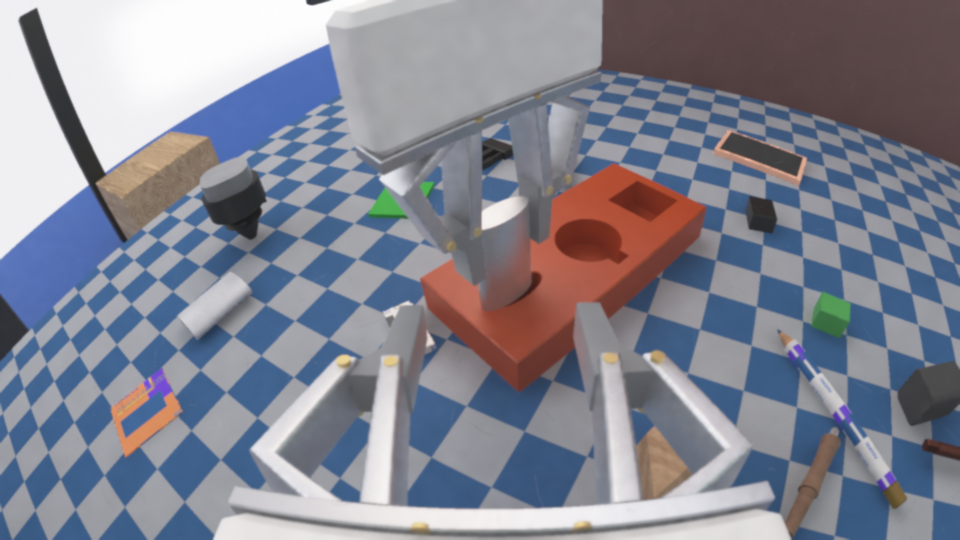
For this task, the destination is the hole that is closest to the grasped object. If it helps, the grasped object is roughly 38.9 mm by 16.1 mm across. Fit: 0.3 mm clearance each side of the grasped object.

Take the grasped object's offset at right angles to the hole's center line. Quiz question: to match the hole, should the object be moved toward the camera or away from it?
Away from it
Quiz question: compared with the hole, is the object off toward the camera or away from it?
Toward it
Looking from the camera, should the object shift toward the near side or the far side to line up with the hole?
Far side
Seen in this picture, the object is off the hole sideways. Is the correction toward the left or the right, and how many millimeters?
Toward the right, 6.2 mm
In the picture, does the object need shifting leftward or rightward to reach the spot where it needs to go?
It needs shifting rightward.
